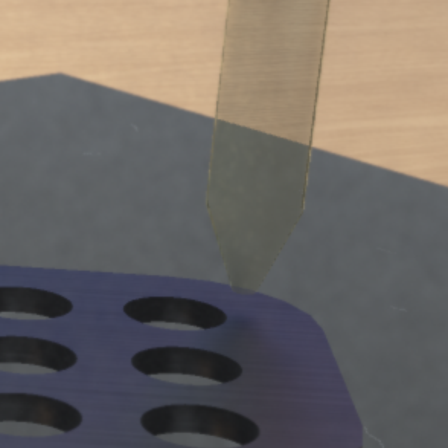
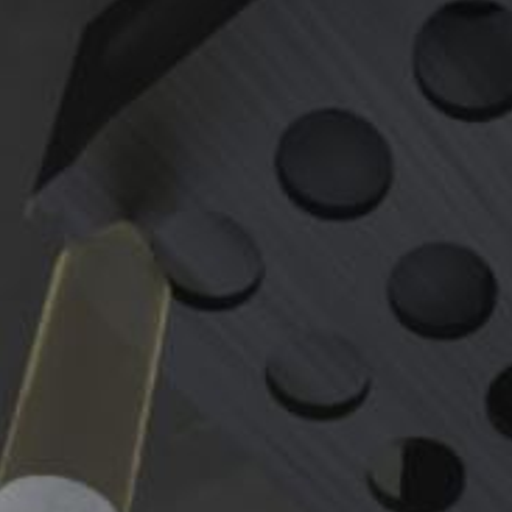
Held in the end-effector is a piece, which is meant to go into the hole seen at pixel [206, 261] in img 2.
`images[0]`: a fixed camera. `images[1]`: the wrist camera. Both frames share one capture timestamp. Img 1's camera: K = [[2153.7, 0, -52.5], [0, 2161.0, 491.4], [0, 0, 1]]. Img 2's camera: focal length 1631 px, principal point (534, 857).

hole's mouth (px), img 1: (174, 312)
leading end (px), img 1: (244, 290)
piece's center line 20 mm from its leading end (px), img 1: (262, 140)
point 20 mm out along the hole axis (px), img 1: (191, 161)
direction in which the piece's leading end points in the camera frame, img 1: [-0.06, 0.92, 0.39]
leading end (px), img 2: (124, 233)
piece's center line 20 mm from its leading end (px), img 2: (102, 331)
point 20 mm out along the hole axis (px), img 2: (190, 358)
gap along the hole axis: 2.4 mm
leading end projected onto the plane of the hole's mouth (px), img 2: (127, 223)
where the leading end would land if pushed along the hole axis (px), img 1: (242, 308)
